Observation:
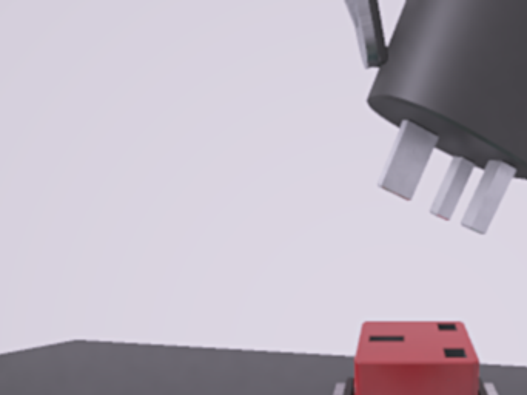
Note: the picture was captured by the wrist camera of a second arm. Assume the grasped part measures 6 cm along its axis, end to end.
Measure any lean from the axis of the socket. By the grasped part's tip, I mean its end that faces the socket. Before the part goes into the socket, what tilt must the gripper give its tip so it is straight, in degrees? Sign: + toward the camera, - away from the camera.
-6.0°
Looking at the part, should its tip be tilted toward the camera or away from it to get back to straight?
away
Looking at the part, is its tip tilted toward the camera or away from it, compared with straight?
toward
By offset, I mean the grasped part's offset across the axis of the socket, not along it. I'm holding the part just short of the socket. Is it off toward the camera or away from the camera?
It's off toward the camera.
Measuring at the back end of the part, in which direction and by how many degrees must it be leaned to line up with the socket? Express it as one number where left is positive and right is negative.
+23.9°
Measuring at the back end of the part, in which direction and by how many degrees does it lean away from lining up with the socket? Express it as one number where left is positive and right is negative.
-23.9°
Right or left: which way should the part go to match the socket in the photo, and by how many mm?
Left, 1.0 mm
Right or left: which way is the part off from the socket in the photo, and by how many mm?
Right, 1.0 mm
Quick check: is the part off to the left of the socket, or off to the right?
It's off to the right.
